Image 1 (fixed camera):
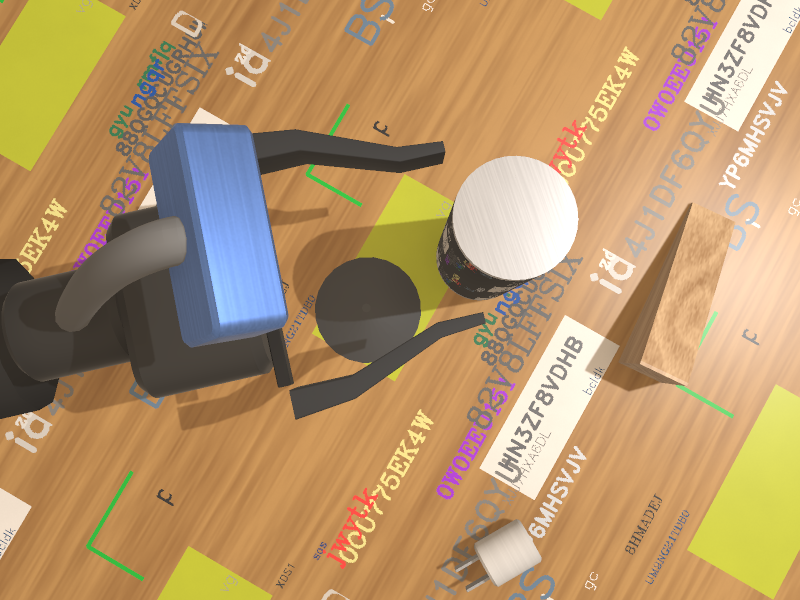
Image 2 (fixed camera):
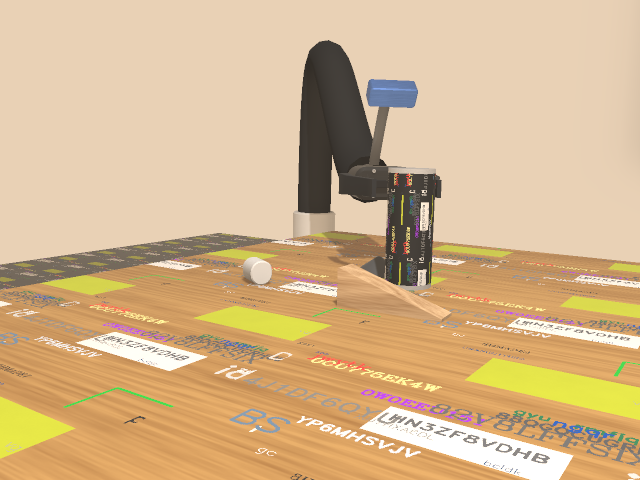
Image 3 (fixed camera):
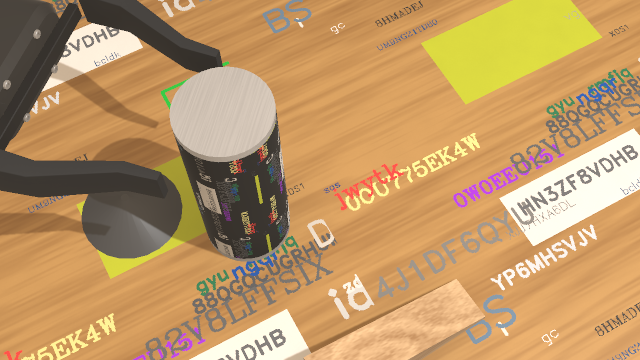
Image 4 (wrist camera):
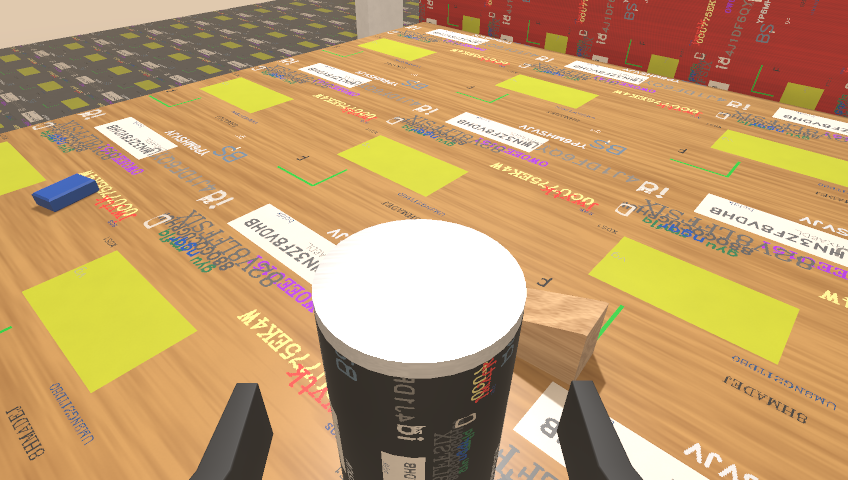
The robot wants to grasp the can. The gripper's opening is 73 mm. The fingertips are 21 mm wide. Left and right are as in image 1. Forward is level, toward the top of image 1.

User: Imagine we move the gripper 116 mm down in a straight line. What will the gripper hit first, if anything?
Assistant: The table
